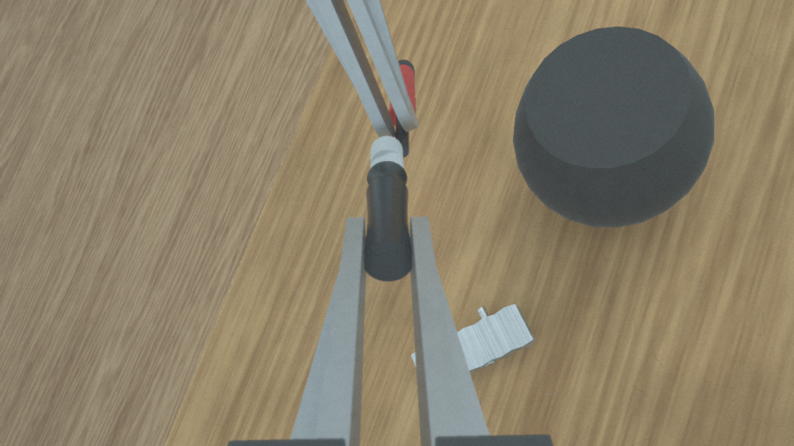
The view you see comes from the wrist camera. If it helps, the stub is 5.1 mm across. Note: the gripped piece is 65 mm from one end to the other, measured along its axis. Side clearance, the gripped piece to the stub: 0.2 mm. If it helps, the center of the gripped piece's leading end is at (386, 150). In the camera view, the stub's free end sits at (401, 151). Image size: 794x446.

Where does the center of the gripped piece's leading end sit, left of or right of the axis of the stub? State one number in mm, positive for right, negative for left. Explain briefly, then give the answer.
Leading end at (386, 150), stub at (401, 151)
Gap along the axis ≈ 0.4 mm
Pushed straight on, it lands at (386, 149)
Its miss has a component of 15.1 px left
Scale that way ≈ 2.81 px/mm
Offset = 15.1 / 2.81 = 5.4 mm
Final answer: -5.4
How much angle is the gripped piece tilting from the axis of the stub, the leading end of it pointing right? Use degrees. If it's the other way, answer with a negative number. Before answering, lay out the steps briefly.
Leading end at (386, 150)
50 mm back along its center line: (387, 228)
If it were straight, that would be at (381, 223)
The difference has a component of 6.7 px right
At about 3.61 px/mm, that's 6.7 / 3.61 = 1.9 mm
Its tail end leans asin(1.9 / 50) = 2° that way, so its leading end points left
Final answer: -2
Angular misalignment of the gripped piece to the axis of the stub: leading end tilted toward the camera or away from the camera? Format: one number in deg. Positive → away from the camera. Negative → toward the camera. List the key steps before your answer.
If it were straight, the gripped piece would be seen about 24° from end-on
It's seen about 26° from end-on
Its tail end leans 26 - 24 = 2° away from the camera, so its leading end points toward the camera
Final answer: -2
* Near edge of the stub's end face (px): (402, 144)
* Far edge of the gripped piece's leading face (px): (386, 164)
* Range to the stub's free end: 19.6 cm
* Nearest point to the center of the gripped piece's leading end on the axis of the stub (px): (401, 151)
